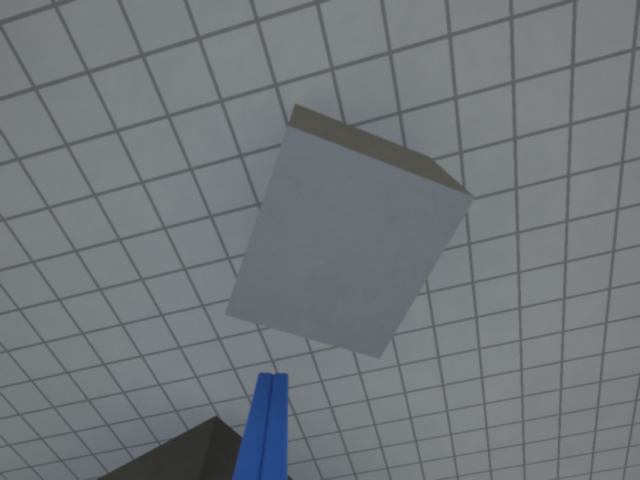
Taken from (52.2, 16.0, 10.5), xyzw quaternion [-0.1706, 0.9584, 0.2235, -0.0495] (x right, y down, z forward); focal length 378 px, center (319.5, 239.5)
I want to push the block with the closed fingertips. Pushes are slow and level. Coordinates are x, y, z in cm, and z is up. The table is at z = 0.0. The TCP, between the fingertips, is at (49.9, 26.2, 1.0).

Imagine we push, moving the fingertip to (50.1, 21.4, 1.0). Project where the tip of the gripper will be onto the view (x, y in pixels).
(315, 273)

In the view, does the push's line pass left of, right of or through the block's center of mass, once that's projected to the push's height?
Through it

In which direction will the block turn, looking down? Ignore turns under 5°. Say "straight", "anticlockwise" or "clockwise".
straight

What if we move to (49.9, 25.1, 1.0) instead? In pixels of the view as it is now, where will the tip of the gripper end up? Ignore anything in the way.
(283, 364)
